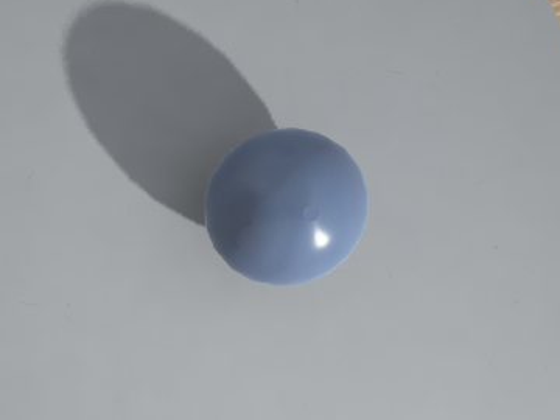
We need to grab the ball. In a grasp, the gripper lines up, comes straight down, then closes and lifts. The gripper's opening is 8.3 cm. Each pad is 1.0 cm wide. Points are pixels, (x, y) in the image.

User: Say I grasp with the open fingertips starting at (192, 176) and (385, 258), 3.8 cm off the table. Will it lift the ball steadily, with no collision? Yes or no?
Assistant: Yes
